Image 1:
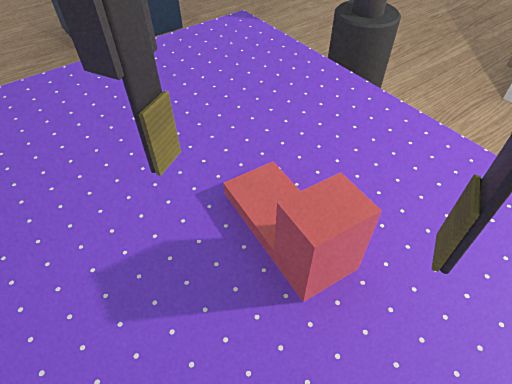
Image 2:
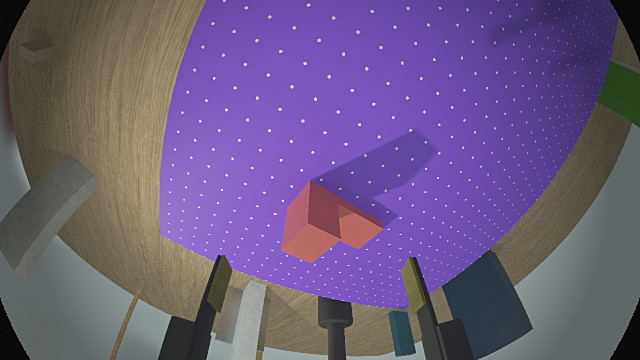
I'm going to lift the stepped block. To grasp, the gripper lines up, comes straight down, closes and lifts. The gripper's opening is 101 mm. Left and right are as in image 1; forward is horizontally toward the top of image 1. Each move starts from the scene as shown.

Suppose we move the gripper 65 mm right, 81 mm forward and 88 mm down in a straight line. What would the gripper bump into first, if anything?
Nothing

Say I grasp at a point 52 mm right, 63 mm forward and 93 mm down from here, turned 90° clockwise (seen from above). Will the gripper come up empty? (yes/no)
yes

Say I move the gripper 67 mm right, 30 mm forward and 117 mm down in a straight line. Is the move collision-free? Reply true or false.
false

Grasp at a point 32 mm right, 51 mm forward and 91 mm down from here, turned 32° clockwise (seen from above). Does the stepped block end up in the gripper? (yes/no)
yes

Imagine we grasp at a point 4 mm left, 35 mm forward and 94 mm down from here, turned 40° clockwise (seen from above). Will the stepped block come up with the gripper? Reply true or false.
false

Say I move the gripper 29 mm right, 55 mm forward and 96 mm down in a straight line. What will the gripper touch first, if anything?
Nothing
